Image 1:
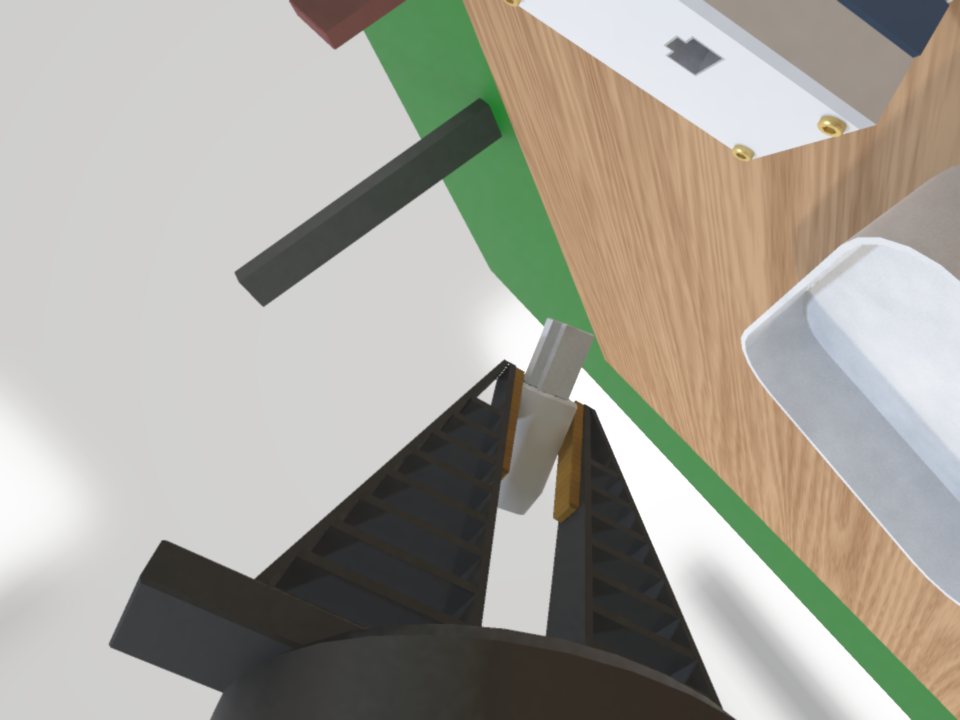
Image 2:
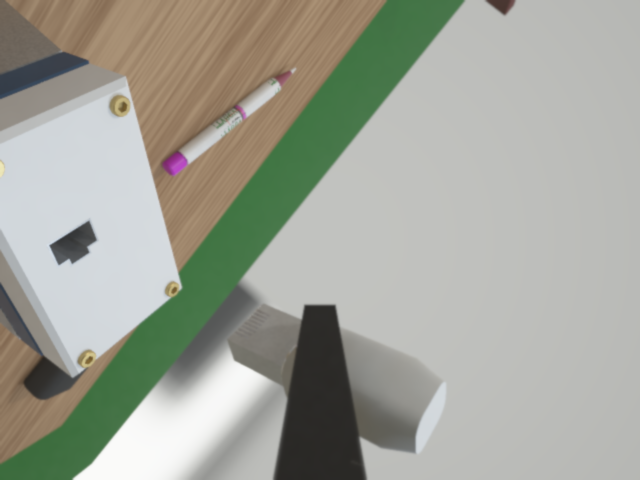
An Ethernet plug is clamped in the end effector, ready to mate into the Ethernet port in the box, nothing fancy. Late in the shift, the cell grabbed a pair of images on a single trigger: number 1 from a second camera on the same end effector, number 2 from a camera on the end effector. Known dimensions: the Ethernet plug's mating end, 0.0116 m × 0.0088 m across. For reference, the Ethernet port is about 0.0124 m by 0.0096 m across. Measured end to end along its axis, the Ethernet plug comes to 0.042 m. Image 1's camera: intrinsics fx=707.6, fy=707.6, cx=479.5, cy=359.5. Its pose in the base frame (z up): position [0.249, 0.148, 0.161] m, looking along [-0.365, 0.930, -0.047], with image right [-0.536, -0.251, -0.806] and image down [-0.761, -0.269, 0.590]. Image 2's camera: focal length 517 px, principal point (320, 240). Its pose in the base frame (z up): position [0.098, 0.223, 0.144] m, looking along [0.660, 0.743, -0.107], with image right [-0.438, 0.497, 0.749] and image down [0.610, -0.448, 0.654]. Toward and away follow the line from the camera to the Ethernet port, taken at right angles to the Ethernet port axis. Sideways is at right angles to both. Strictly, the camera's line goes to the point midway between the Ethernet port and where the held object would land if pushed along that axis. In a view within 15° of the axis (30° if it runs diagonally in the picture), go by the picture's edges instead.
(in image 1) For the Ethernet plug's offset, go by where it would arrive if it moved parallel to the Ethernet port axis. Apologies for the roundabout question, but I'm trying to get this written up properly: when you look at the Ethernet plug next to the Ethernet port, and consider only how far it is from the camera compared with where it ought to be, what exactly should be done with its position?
Move it closer to the camera

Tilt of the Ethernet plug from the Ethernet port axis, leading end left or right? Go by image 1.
left

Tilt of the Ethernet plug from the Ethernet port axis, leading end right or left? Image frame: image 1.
left

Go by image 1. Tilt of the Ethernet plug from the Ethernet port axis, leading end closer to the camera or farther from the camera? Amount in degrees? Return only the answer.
closer, 3°

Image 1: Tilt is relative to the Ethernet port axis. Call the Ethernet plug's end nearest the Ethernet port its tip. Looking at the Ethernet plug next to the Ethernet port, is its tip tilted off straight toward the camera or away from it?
Its tip is tilted off toward the camera.

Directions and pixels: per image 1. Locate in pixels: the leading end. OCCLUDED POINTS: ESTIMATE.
(573, 327)

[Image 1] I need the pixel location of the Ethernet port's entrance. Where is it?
(694, 57)

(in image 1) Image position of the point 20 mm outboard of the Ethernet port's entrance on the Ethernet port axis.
(647, 140)

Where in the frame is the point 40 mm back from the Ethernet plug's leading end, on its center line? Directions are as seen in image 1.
(505, 495)

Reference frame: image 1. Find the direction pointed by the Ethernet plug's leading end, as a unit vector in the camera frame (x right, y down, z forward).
[0.37, -0.93, -0.07]

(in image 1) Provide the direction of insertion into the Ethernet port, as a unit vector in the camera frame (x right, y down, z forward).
[0.49, -0.87, -0.04]

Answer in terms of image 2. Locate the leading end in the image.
(248, 331)

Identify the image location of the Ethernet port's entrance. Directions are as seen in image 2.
(74, 242)

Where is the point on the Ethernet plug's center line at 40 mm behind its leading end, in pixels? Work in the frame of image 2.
(422, 413)

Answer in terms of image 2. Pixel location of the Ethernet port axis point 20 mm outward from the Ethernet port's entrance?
(122, 272)

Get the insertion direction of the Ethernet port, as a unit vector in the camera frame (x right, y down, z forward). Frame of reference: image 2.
[-0.82, -0.37, 0.43]

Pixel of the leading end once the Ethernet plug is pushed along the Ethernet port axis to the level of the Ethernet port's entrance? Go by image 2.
(66, 225)

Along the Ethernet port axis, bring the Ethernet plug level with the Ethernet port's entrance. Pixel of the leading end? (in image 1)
(716, 73)

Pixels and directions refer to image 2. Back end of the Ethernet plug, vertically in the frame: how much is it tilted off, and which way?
4°, up
